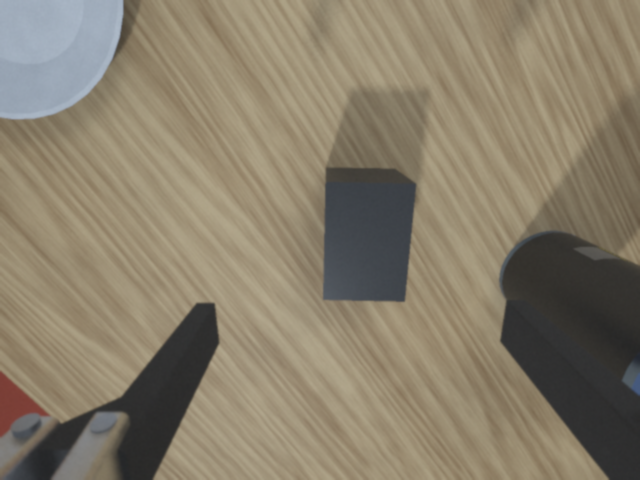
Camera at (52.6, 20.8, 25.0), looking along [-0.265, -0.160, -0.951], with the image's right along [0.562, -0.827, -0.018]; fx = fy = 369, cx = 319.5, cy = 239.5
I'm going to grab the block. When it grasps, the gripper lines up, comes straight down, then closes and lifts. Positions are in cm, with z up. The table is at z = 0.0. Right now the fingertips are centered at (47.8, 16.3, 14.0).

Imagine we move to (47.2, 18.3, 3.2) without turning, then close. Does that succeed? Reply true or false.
false
